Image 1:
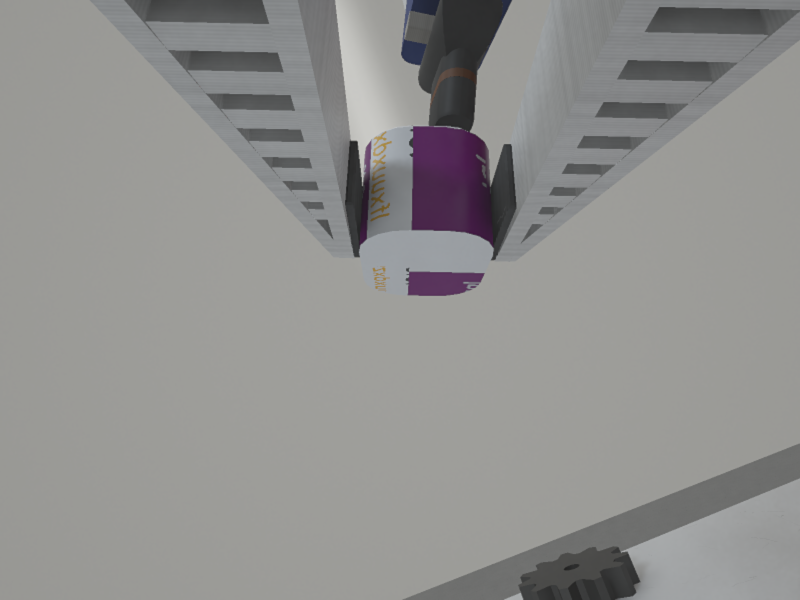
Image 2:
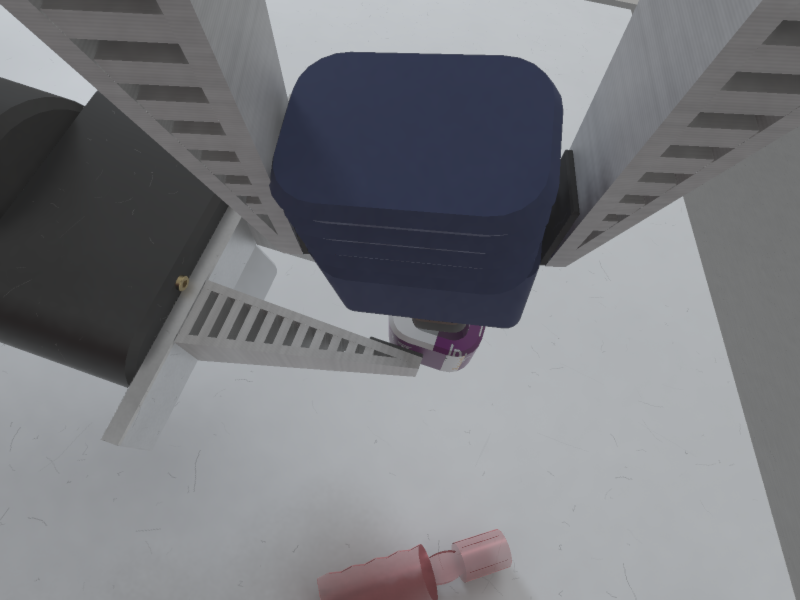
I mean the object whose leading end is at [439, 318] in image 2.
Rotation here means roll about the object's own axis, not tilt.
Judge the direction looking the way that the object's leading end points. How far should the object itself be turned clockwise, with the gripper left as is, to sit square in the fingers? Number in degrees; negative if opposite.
-6
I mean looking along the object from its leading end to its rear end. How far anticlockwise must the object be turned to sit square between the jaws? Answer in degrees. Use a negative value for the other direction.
-6
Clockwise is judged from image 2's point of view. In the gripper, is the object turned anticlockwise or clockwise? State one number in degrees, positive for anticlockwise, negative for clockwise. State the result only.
-6
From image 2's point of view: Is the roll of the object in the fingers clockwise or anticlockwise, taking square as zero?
Clockwise
